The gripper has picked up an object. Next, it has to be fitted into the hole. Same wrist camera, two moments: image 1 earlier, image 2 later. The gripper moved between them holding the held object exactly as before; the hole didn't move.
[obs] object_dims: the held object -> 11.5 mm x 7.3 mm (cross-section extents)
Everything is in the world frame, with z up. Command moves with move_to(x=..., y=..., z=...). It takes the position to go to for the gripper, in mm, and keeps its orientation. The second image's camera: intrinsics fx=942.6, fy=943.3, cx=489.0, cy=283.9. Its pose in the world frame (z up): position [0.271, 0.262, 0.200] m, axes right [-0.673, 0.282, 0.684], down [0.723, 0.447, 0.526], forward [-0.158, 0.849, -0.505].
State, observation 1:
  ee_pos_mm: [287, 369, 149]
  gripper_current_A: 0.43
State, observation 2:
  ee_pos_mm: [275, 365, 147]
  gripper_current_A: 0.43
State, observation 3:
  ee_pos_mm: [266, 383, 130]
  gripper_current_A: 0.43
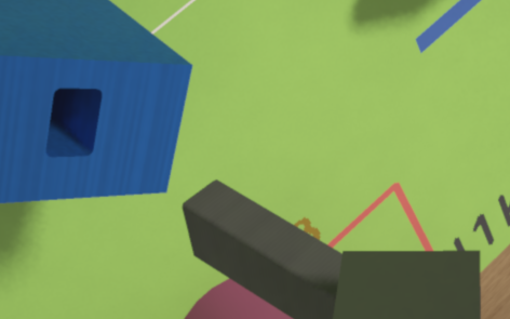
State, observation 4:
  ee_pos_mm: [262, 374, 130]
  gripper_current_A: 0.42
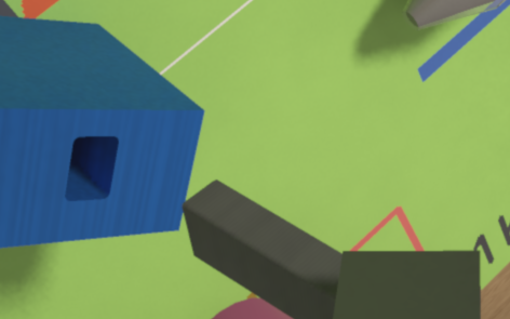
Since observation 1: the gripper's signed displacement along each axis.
[-25, 5, -19]

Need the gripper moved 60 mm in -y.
move_to(x=262, y=314, z=130)
